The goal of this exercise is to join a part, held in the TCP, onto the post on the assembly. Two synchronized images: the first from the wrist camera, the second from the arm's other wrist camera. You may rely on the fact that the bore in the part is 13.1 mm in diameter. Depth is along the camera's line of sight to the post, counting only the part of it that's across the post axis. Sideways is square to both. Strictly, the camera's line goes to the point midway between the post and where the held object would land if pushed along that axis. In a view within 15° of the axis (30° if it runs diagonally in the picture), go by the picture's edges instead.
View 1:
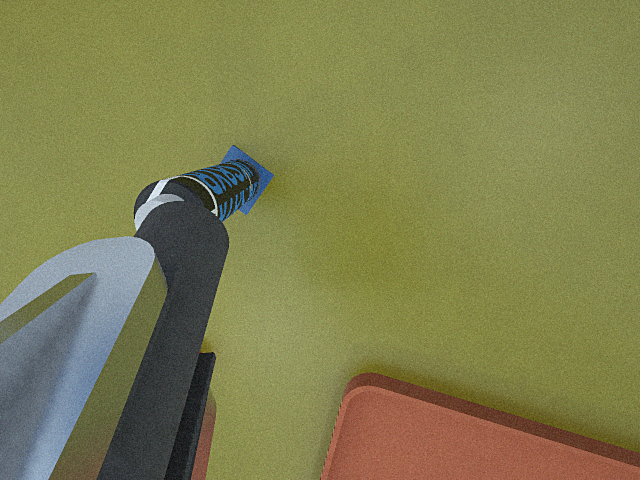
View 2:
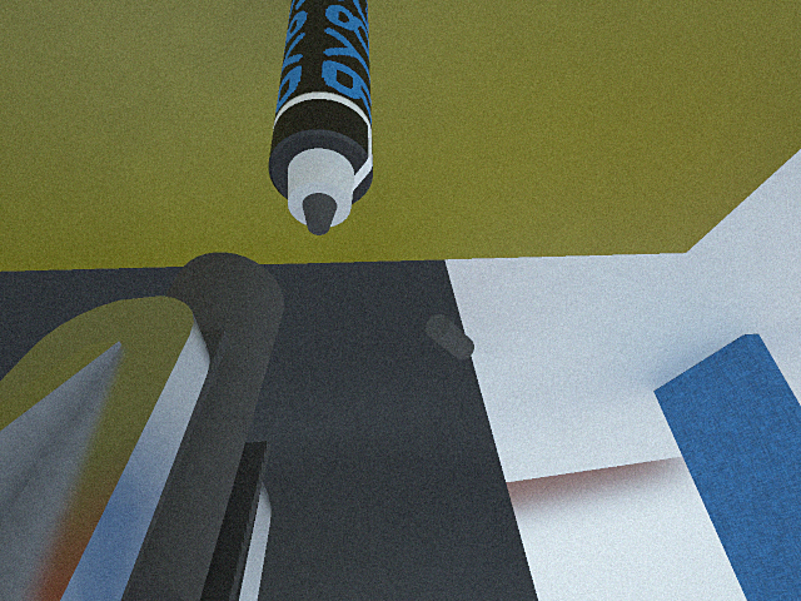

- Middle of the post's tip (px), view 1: [148, 228]
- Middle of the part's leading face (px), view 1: [186, 237]
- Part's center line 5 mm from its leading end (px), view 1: [179, 253]
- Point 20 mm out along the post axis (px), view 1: [101, 252]
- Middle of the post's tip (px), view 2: [318, 227]
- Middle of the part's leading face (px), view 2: [230, 298]
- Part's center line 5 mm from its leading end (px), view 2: [221, 317]
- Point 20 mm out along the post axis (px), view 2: [313, 329]
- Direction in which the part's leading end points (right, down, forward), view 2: [0.00, -0.56, 0.83]
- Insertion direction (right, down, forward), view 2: [-0.04, -0.81, 0.58]
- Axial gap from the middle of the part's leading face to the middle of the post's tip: 13.1 mm
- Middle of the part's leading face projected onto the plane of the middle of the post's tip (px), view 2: [240, 234]
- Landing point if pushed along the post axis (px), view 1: [205, 223]

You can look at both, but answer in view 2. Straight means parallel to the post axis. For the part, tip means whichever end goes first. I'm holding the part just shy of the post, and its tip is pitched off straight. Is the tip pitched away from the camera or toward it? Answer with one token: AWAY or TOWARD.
AWAY

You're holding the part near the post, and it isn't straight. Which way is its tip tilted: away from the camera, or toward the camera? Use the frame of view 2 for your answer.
away

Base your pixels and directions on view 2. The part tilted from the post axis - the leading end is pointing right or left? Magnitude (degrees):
Right, 6.8 degrees

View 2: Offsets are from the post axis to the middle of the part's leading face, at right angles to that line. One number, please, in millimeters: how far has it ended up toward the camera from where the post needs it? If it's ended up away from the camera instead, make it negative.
-4.2 mm

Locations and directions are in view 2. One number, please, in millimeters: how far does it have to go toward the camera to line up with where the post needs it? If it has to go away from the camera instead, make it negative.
+4.2 mm

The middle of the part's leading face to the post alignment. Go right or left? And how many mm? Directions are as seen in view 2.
Right, 12.4 mm

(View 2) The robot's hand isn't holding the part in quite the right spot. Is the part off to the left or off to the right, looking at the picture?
It's off to the left.
